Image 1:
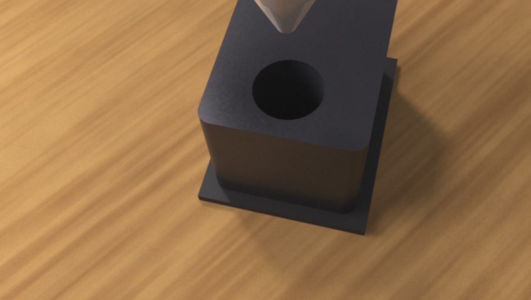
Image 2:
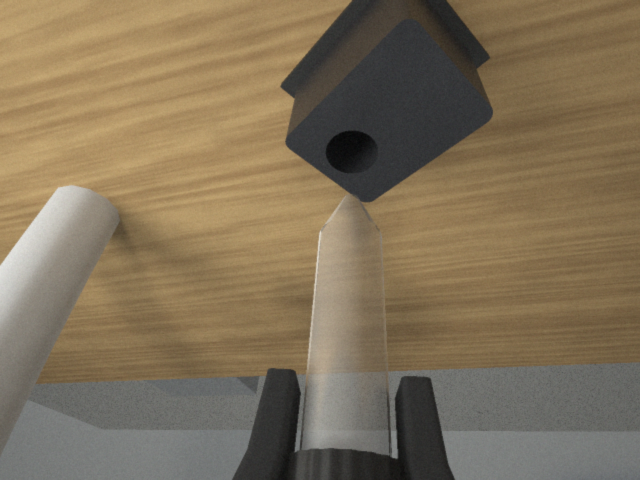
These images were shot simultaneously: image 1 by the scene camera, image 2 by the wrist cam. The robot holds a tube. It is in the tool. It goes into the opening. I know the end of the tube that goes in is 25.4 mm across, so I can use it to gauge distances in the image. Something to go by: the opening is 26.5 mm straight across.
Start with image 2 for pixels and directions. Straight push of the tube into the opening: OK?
Yes. It's lined up and straight, so guide it straight in.
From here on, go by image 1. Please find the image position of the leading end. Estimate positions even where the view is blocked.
[286, 25]
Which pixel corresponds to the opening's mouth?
[288, 89]
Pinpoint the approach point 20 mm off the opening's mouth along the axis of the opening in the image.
[287, 54]
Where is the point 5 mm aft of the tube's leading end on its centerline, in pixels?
[286, 14]
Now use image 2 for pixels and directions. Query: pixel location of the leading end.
[351, 199]
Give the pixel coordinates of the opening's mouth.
[351, 153]
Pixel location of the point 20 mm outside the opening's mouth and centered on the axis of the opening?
[351, 179]
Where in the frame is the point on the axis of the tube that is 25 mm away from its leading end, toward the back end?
[350, 242]
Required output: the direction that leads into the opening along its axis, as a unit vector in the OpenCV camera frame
[0.07, -0.76, 0.64]
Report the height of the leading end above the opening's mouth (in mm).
33.7
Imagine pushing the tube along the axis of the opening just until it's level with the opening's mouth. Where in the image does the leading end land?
[352, 152]
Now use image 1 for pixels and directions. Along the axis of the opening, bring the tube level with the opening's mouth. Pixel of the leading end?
[288, 87]
